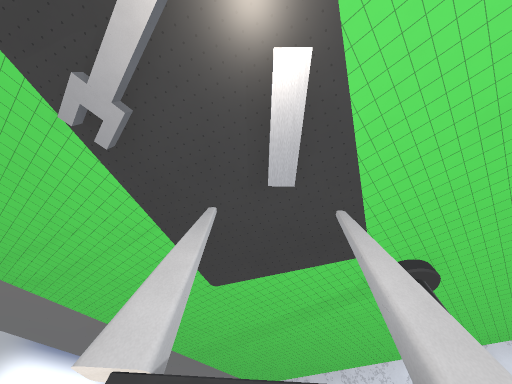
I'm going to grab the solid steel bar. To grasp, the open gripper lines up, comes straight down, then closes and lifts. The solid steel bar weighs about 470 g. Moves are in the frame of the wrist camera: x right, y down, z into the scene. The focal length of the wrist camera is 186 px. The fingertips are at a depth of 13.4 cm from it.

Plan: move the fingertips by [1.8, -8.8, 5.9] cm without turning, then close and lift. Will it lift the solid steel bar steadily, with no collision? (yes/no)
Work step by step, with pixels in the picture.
Open fingertips: [245, 120] and [328, 121]
Their height above the table: 0.6 cm
Way in: clear.
The fingers overlap it by 0.8 cm from their tips.
Width at the pads: 3.1 cm
Once gripped, the pads press on it head-on.
Weight: about 470 g
Center of mass: [285, 128], 0.7 cm horizontally from the middle of where it's gripped
The pads can hold that.
Answer: yes

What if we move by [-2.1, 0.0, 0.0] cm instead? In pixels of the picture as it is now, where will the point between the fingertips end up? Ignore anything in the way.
[247, 211]

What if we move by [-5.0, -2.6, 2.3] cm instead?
[213, 177]
